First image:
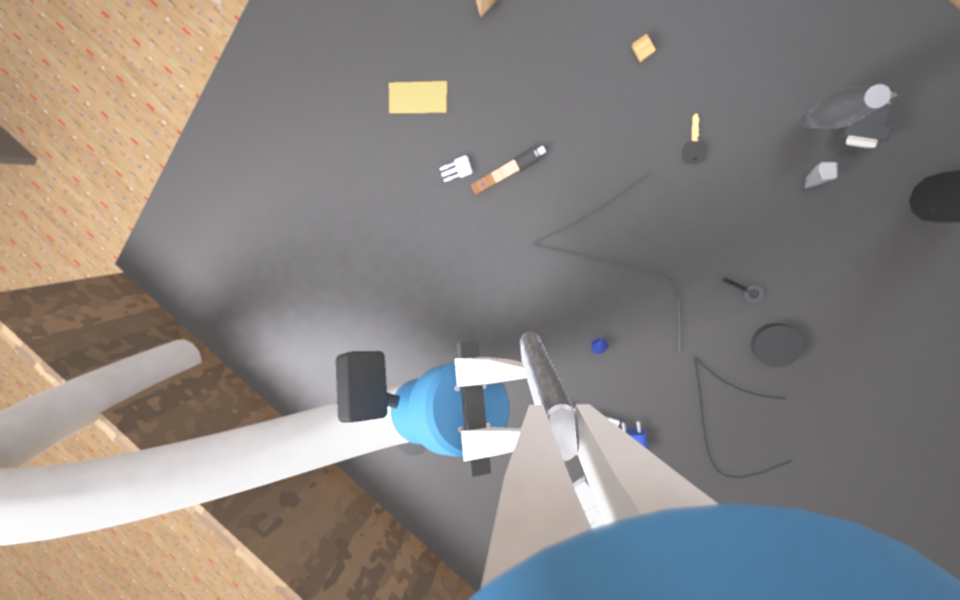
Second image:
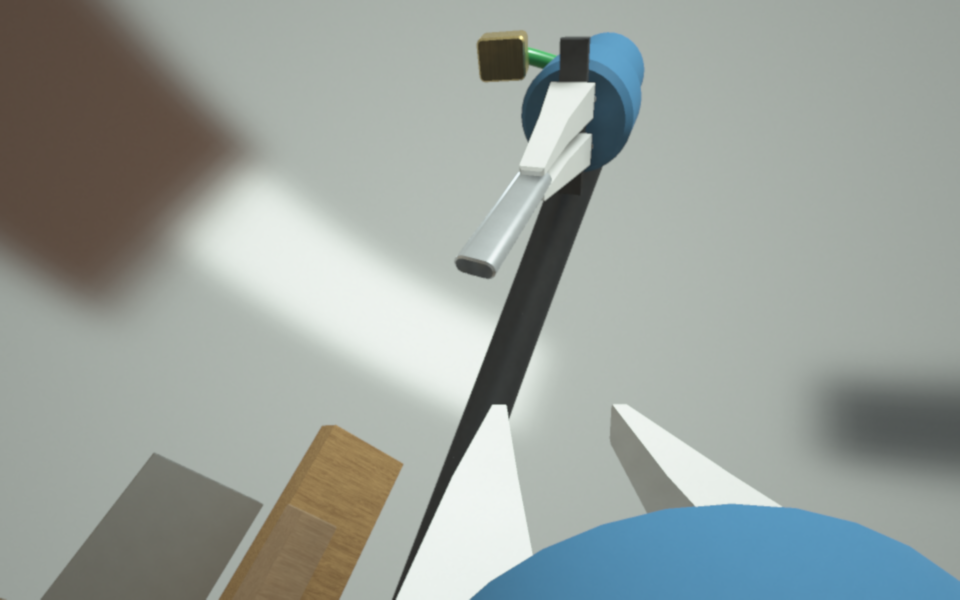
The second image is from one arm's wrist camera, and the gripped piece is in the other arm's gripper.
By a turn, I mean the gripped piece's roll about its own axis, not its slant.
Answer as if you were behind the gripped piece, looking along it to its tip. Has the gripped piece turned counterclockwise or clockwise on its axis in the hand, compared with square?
counterclockwise

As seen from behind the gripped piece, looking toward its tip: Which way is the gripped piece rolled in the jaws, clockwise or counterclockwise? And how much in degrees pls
counterclockwise, 6°
